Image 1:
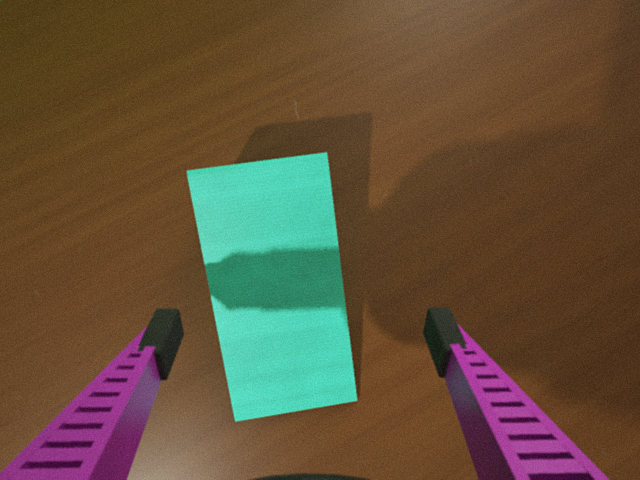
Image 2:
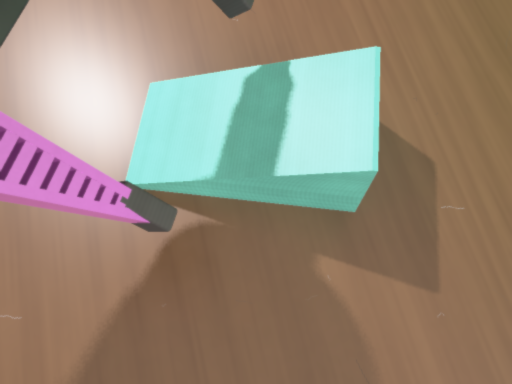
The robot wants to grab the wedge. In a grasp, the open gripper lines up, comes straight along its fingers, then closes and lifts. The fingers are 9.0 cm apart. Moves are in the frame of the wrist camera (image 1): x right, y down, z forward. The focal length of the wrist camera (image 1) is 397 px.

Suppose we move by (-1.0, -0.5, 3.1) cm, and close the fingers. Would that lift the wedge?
Yes.
